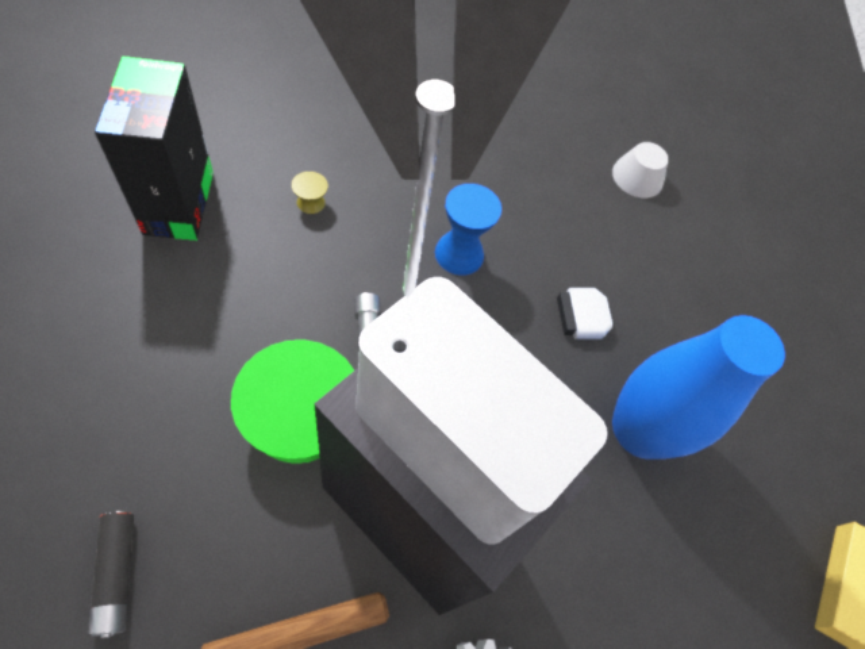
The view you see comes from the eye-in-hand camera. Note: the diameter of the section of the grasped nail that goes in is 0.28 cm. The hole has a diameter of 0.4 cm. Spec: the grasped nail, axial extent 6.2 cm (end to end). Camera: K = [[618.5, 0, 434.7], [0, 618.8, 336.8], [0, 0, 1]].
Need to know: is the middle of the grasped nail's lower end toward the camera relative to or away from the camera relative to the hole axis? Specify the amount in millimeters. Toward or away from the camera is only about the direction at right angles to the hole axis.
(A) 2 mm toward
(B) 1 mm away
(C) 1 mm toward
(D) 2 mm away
D
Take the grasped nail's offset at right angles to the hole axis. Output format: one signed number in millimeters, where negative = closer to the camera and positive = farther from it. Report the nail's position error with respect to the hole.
2
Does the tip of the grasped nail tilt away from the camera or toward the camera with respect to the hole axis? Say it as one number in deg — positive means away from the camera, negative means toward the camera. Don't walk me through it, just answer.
+1
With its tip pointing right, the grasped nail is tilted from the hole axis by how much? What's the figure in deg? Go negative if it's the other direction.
+1
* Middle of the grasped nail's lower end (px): (407, 298)
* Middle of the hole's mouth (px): (399, 345)
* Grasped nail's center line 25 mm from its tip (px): (416, 237)
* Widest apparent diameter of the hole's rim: 15 px
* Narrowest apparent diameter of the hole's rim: 13 px
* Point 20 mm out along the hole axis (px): (406, 309)
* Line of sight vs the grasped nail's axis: 30 degrees
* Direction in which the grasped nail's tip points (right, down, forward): [-0.11, 0.44, 0.89]
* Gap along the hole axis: 22 mm
